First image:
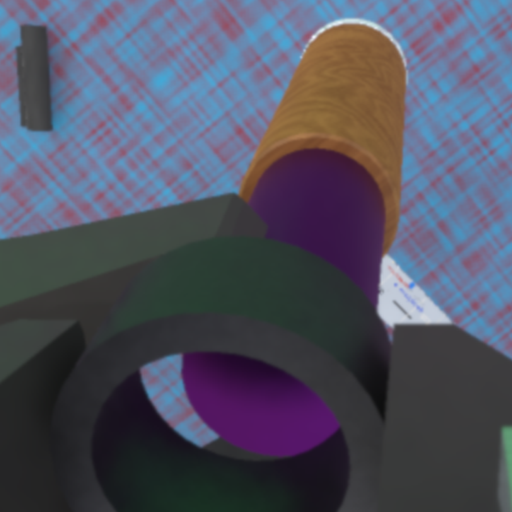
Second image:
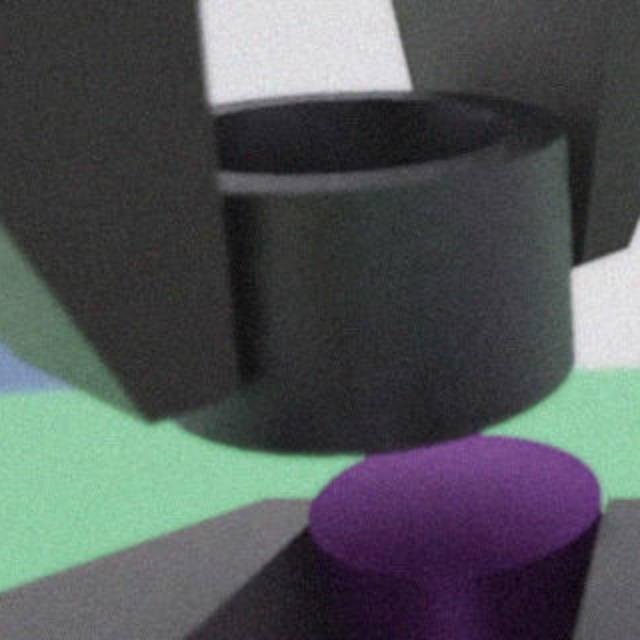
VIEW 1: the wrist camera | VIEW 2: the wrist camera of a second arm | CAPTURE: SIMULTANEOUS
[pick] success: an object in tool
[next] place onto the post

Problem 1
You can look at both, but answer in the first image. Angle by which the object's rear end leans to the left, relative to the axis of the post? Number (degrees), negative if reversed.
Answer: 0.0
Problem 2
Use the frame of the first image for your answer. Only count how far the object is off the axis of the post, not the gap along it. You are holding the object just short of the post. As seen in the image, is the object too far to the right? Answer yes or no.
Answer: No
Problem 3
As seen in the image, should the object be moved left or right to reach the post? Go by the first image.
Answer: Right
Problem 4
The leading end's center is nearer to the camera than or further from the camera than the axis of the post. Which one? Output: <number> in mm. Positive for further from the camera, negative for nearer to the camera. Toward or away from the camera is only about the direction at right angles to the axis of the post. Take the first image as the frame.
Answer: -6.2
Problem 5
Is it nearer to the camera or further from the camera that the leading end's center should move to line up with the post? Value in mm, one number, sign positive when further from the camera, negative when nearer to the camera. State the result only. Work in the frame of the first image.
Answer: 6.2
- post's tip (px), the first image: x=276, y=377
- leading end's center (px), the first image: x=250, y=369
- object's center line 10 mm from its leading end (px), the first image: x=234, y=419
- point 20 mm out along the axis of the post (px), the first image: x=251, y=475
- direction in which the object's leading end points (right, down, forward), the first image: [0.01, -0.47, 0.88]
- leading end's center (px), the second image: x=373, y=366
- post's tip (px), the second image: x=457, y=498
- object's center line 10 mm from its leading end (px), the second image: x=354, y=239
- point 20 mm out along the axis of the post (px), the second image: x=429, y=252
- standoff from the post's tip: 10.0 mm
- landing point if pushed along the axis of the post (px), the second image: x=390, y=478
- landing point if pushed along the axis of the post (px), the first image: x=263, y=327
